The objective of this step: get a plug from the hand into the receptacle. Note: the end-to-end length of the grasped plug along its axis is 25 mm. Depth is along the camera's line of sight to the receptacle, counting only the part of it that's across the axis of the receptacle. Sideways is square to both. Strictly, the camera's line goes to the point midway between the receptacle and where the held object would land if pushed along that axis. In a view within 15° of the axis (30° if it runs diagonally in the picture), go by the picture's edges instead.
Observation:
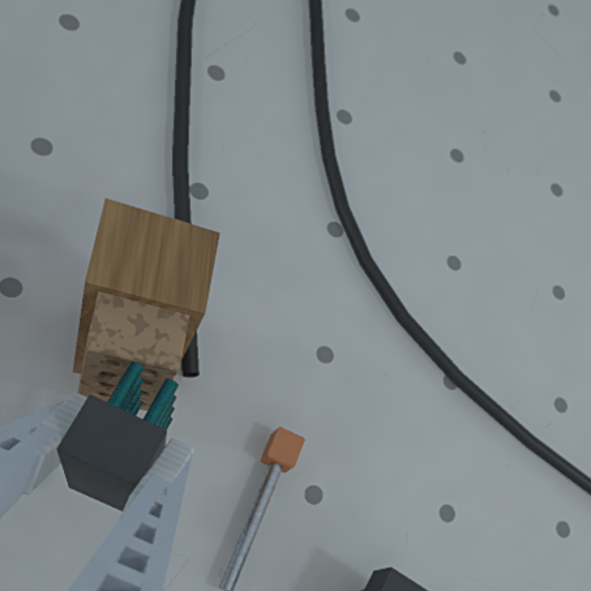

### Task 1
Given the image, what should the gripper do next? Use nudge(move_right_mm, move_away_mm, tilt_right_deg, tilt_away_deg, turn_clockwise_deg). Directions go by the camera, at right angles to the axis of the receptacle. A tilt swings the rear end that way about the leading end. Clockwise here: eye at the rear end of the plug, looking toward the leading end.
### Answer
nudge(-6.6, 7.4, 17, 1, 6)
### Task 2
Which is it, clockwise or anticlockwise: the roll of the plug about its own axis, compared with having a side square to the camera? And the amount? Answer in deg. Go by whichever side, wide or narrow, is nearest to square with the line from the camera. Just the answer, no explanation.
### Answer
Anticlockwise, 8°
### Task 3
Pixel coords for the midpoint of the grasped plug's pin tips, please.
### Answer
[153, 392]
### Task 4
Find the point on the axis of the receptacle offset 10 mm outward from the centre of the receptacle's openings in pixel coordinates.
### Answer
[116, 424]
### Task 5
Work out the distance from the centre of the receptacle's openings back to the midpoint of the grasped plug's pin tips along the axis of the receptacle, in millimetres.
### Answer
3.0 mm
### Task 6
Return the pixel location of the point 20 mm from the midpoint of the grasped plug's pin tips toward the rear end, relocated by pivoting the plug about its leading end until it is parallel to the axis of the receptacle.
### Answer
[136, 476]
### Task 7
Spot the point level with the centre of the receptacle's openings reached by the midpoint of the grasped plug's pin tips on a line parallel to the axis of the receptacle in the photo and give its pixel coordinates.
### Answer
[155, 380]
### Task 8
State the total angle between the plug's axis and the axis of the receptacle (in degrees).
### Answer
17°
